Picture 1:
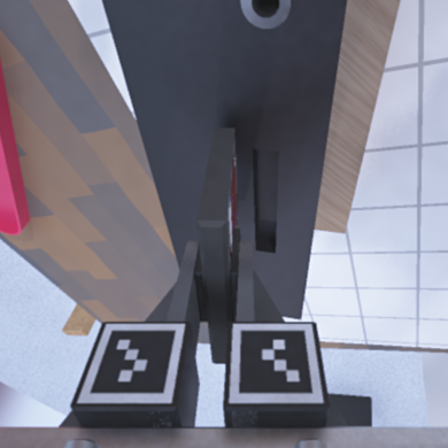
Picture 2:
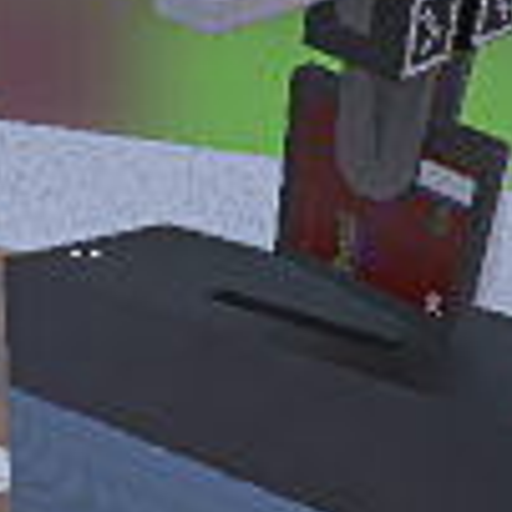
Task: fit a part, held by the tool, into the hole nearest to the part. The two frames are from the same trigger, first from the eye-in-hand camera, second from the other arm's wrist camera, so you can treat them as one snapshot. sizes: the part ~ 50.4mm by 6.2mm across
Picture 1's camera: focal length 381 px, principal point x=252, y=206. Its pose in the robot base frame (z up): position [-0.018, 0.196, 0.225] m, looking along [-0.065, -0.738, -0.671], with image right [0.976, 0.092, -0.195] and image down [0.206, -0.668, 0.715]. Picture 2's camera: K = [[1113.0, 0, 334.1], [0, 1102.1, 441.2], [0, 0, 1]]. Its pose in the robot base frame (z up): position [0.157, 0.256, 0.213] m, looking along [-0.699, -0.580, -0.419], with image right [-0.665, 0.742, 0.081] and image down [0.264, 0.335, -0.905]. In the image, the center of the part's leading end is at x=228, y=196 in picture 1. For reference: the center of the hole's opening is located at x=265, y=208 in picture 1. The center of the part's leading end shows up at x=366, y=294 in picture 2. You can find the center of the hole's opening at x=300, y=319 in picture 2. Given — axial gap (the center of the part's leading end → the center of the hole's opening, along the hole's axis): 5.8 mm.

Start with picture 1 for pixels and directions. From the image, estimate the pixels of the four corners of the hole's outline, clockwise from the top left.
x=252, y=148, x=278, y=151, x=275, y=253, x=255, y=250
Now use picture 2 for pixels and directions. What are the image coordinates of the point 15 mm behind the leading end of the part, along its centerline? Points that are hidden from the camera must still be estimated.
x=376, y=237
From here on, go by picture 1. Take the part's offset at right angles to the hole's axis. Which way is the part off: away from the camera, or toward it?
toward
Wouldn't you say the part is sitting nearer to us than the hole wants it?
Yes
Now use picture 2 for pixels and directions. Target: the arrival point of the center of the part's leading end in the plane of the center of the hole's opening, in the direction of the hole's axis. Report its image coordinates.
x=364, y=318
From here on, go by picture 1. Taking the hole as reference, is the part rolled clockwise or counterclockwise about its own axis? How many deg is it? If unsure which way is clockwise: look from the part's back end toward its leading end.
0 degrees
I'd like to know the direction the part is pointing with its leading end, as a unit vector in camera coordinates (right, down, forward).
[0.00, -0.59, 0.81]
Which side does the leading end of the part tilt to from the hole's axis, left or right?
left
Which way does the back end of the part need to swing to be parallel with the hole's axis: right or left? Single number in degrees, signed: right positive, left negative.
-9
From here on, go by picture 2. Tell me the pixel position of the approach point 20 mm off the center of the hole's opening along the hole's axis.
x=306, y=233
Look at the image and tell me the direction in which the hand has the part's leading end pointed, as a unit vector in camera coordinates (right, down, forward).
[-0.12, 0.76, 0.64]
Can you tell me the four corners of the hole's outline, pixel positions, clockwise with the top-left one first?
x=200, y=295, x=223, y=288, x=408, y=344, x=387, y=353
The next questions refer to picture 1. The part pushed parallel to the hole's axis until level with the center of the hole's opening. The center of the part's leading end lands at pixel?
x=232, y=184
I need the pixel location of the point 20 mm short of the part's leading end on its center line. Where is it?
x=224, y=234
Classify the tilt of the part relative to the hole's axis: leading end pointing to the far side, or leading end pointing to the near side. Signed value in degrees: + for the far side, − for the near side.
13
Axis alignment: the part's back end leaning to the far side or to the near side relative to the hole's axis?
near side
